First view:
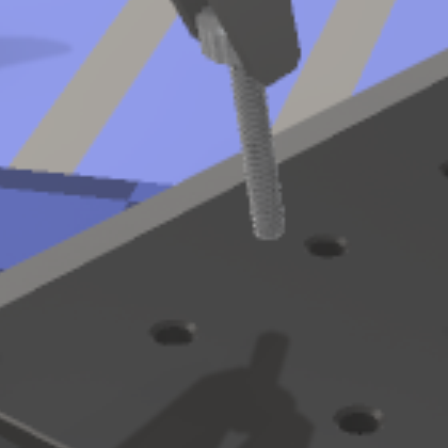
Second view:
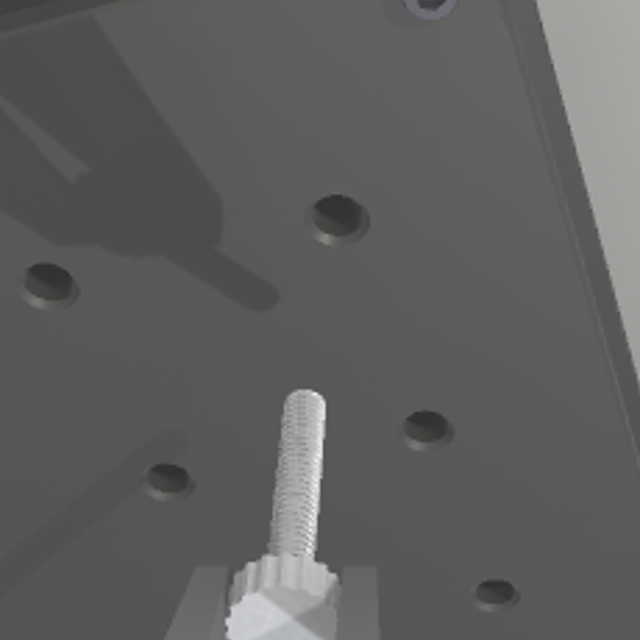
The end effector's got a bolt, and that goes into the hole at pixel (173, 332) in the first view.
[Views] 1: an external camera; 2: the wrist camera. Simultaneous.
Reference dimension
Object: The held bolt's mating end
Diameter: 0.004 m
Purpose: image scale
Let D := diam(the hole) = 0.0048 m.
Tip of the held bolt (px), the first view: (270, 231)
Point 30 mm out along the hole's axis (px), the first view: (171, 112)
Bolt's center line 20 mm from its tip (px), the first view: (249, 91)
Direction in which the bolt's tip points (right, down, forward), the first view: [0.07, 0.83, 0.56]
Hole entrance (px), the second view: (337, 220)
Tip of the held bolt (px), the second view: (305, 405)
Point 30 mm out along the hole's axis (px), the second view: (325, 460)
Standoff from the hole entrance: 12.1 mm
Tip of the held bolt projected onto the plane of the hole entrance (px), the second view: (310, 315)
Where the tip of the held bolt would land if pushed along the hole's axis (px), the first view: (268, 316)
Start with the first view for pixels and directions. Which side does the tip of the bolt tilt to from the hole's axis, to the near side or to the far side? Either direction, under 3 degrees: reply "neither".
Far side
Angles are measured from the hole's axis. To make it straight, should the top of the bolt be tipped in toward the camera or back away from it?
It should be tipped 5.0 degrees back away from the camera.
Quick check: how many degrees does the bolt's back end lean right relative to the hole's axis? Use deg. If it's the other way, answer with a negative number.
-7.7
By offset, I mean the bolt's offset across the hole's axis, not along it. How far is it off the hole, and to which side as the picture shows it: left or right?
11.7 mm to the right
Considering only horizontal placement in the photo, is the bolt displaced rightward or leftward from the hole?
It's displaced rightward.
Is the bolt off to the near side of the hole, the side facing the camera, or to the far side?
far
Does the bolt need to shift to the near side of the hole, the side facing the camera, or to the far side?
near
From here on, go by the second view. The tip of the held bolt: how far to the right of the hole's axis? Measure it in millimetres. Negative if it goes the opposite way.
-2.0
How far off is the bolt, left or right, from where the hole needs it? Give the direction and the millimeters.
2.0 mm left
